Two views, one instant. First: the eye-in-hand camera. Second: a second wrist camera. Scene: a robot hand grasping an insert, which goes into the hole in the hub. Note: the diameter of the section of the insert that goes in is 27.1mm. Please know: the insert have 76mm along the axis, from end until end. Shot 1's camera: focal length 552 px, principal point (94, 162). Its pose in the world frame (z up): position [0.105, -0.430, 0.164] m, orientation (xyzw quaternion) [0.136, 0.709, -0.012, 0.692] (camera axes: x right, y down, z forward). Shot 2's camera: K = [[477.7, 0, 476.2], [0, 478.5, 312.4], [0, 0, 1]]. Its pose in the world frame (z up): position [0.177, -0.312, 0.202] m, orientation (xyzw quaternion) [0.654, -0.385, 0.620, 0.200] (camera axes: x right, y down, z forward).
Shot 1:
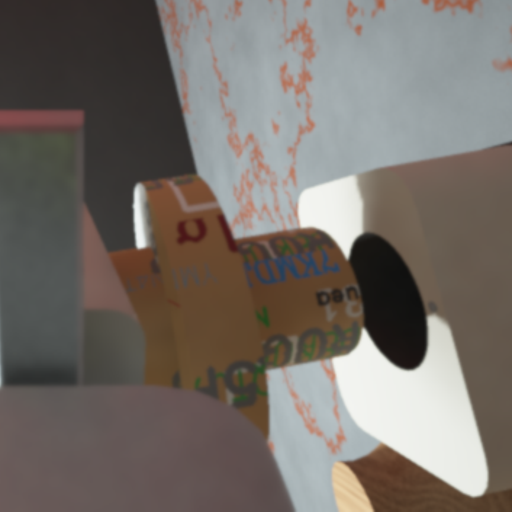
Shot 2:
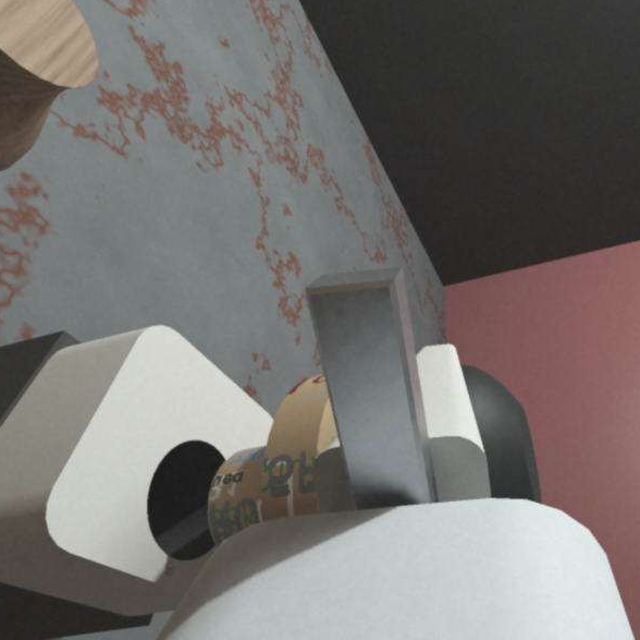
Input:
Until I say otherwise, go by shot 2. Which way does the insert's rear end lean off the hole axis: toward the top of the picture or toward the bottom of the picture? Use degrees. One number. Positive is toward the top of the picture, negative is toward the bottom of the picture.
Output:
-1

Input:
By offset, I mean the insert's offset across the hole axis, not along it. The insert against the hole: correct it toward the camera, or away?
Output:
toward the camera

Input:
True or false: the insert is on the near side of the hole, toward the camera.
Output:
False
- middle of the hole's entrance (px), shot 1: (383, 299)
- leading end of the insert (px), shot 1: (329, 288)
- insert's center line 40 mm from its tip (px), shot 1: (144, 321)
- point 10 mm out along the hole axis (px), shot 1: (338, 308)
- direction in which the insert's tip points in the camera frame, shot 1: [0.99, -0.16, 0.05]
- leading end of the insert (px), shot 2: (243, 503)
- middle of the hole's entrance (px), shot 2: (195, 497)
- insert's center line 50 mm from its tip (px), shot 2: (427, 473)
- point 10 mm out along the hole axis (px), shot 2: (229, 491)
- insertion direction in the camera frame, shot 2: [-0.96, 0.22, 0.15]
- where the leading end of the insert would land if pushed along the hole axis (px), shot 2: (204, 510)
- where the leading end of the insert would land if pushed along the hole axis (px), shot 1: (382, 278)
